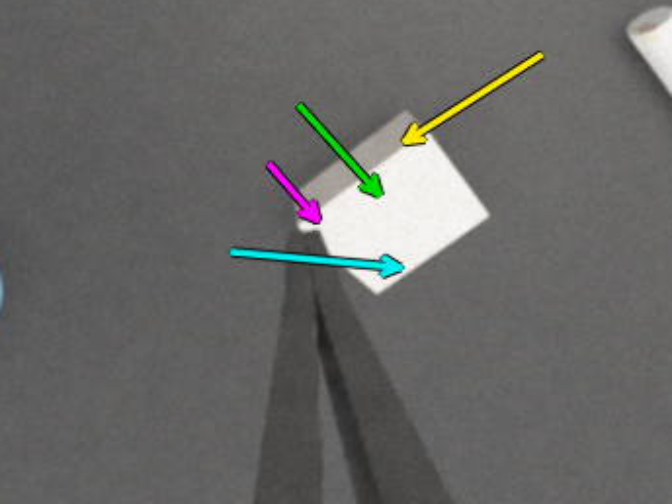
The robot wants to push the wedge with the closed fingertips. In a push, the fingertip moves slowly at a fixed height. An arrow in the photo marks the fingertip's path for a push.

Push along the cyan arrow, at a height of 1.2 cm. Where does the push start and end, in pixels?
From (233, 252) to (399, 267)

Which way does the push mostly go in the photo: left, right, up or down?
right

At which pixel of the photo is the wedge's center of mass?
(384, 199)

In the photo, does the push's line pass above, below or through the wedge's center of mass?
Below it

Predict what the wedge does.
It slides, and turns counterclockwise by about 30° (seen from above).
